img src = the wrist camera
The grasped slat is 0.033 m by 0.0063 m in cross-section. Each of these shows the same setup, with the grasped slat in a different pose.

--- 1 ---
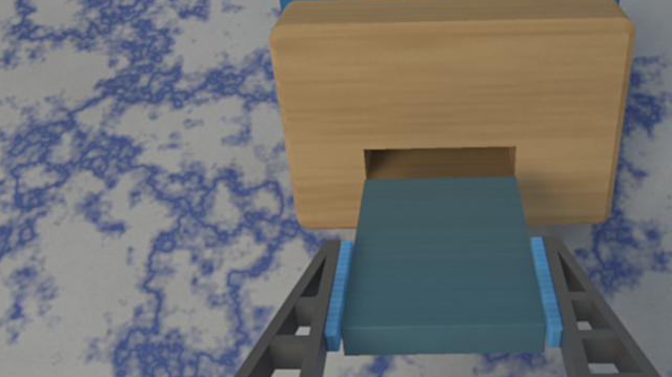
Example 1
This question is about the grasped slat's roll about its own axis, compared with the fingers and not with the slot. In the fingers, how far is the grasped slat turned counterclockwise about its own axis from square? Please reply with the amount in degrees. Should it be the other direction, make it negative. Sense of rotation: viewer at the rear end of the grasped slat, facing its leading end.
0

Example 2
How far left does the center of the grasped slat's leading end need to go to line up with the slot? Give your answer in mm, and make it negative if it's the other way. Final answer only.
0

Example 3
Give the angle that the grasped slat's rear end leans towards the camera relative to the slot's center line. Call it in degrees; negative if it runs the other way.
0

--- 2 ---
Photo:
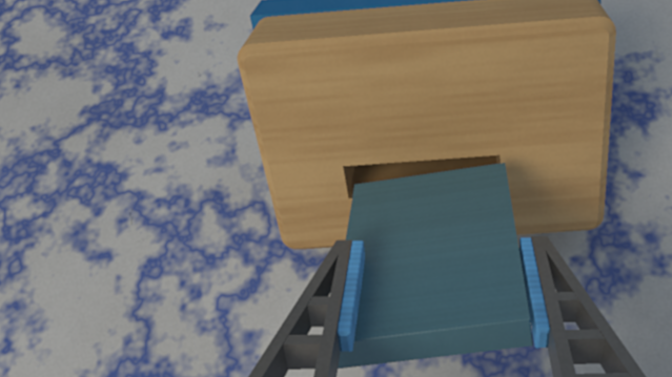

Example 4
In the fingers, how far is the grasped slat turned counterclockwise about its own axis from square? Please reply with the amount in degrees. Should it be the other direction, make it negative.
+9

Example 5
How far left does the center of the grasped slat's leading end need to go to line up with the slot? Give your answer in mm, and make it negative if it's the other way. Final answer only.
+2

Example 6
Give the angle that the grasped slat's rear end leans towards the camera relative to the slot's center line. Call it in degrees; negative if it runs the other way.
-3

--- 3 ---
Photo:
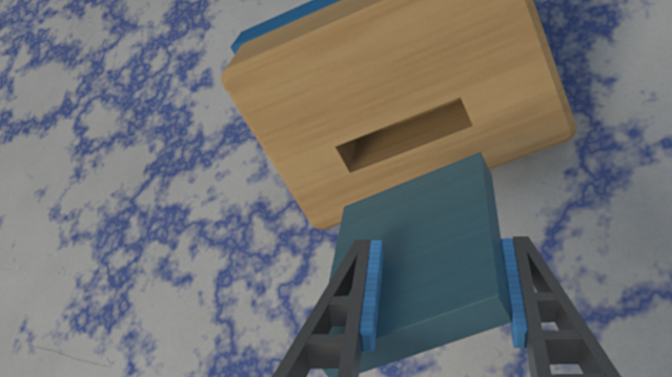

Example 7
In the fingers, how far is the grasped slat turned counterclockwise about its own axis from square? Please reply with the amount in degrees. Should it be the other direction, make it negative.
+23

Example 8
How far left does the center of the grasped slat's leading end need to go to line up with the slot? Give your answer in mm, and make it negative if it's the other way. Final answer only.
+4

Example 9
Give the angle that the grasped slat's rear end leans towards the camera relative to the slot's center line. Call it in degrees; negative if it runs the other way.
0
